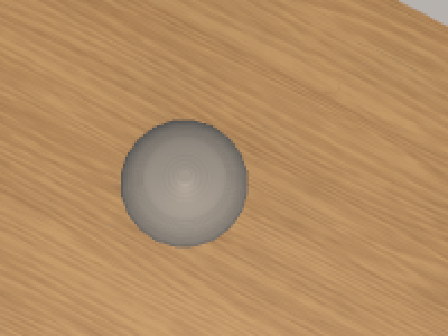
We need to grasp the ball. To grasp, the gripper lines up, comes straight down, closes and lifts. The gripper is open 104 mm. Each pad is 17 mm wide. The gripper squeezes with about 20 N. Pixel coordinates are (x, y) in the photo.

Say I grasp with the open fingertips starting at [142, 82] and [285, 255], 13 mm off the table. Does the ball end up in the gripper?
Yes.
